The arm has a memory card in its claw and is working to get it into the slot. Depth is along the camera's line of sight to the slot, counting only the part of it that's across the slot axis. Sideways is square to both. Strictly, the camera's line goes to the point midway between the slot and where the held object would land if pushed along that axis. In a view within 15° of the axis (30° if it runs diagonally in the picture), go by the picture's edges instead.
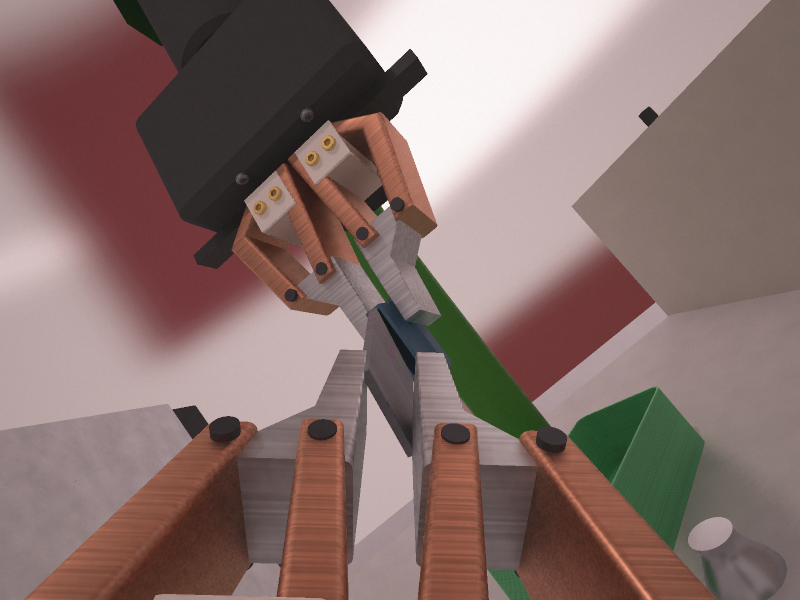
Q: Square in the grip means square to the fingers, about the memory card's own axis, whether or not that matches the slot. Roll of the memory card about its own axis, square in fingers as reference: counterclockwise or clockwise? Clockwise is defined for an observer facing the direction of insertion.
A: Counterclockwise
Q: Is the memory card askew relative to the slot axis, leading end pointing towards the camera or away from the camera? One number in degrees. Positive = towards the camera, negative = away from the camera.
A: -5
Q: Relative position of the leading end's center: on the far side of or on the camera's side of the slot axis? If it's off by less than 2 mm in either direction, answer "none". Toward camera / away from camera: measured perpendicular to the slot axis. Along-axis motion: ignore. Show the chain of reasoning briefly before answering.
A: Leading end at (391, 345), slot at (398, 344)
Gap along the axis ≈ 14.8 mm
Pushed straight in, it lands at (406, 338)
Its miss has a component of 9.7 px towards the camera
Scale that way ≈ 3.12 px/mm
Offset = 9.7 / 3.12 = 3.1 mm
Answer: Camera's side
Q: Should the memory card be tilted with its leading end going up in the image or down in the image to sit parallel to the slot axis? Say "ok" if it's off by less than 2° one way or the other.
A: Down
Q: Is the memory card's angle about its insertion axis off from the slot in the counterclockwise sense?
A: No.
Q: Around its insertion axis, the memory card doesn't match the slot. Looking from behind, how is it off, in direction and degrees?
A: Clockwise by 16°
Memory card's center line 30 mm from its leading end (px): (389, 409)
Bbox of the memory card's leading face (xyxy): [369, 307, 413, 380]
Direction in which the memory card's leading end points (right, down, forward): [0.00, -0.38, 0.93]
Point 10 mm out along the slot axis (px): (388, 349)
